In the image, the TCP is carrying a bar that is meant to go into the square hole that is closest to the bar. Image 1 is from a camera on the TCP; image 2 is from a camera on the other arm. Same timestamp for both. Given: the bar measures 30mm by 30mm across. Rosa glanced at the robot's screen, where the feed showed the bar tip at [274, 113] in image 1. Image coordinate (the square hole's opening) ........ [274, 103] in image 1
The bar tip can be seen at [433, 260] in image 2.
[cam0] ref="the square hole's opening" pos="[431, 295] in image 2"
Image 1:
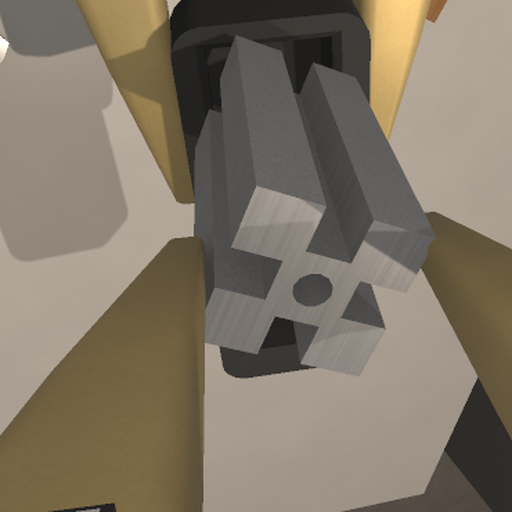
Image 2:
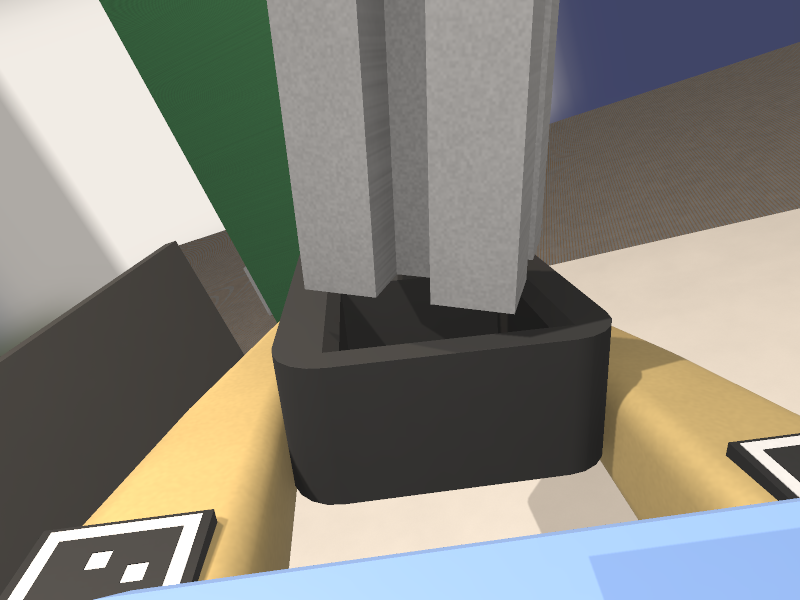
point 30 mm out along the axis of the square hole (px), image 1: [290, 169]
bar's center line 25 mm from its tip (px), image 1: [284, 161]
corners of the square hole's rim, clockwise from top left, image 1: [204, 53], [333, 39], [336, 149], [219, 163]
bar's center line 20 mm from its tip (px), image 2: [432, 130]
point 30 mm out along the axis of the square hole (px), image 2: [419, 100]
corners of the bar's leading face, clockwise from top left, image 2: [304, 289], [380, 225], [540, 237], [514, 314]
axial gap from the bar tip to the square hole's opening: 0.0060 m
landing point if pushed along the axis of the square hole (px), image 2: [435, 295]
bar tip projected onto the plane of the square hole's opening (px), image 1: [271, 102]
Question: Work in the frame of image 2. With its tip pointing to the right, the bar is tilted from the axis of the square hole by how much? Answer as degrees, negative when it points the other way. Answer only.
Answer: -2
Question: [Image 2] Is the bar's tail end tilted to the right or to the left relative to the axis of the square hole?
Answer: right
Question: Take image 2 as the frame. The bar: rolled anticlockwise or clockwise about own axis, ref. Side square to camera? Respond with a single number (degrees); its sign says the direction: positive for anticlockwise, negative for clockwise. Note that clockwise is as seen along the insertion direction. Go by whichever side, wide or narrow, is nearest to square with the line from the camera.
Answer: -17
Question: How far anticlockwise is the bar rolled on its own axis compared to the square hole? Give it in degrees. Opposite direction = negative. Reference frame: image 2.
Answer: -25
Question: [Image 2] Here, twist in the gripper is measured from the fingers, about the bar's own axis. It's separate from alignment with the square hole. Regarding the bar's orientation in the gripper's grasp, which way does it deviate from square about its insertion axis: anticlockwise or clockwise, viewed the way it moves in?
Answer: Clockwise
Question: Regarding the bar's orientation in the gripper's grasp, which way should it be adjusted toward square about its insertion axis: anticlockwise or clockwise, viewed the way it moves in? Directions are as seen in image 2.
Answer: Anticlockwise
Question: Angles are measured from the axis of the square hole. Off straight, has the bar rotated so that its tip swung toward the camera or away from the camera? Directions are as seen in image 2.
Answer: Away from the camera
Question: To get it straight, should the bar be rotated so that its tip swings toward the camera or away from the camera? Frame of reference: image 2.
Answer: Toward the camera
